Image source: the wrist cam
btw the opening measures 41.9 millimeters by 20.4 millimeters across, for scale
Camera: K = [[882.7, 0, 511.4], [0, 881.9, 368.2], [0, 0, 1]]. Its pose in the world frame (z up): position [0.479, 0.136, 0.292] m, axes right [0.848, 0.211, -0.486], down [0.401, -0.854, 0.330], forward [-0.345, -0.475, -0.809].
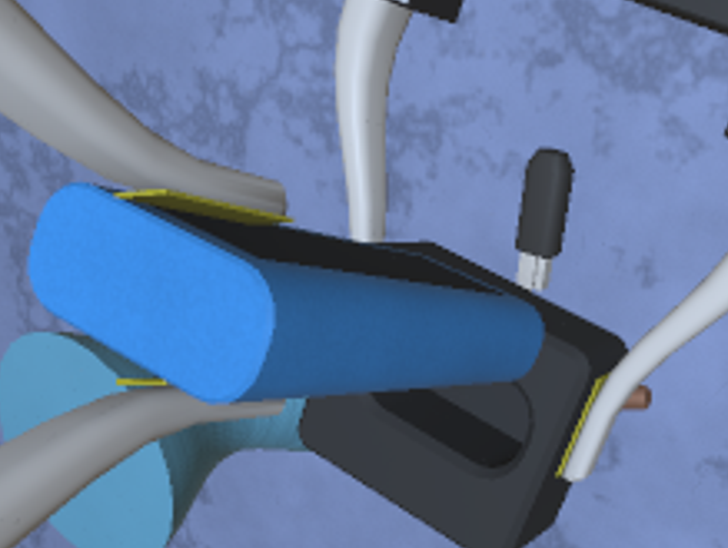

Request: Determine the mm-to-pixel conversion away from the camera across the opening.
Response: 3.9

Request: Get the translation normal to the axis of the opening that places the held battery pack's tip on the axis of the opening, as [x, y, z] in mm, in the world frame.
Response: [0.1, -18.8, 4.2]

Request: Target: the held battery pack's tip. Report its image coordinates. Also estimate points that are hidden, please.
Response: [459, 316]

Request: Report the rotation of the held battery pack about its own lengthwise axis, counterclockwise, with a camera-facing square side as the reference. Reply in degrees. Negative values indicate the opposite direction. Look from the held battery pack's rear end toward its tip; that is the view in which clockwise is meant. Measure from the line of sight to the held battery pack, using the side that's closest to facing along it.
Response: -19

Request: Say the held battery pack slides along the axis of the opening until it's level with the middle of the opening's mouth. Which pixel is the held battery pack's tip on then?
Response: [465, 315]

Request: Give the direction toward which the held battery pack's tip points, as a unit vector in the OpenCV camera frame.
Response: [0.38, -0.02, 0.92]

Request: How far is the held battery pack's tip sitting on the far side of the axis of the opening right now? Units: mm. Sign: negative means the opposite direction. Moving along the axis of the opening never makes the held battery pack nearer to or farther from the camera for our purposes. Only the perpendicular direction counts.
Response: -11

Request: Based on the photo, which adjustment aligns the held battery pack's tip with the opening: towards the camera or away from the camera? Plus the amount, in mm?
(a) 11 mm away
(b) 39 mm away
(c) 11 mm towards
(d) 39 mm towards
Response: a

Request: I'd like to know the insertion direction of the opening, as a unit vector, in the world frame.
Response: [0.00, -0.22, -0.98]

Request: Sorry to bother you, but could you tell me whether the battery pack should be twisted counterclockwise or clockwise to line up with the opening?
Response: Clockwise

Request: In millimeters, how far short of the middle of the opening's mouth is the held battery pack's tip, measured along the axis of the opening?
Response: 2 mm

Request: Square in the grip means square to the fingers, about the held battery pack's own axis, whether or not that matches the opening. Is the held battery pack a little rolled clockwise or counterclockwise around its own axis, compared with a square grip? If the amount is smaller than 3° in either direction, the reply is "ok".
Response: Clockwise

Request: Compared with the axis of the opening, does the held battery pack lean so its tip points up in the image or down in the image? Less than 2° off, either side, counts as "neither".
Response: Down

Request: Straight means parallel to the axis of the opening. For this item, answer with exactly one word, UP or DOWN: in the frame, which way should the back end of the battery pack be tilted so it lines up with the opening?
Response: DOWN

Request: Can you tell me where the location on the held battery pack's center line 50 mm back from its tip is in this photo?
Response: [320, 304]

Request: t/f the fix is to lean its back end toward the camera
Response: false

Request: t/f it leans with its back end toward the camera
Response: true

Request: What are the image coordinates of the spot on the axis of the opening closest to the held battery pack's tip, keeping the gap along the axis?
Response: [434, 399]

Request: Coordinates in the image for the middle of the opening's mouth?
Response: [439, 397]
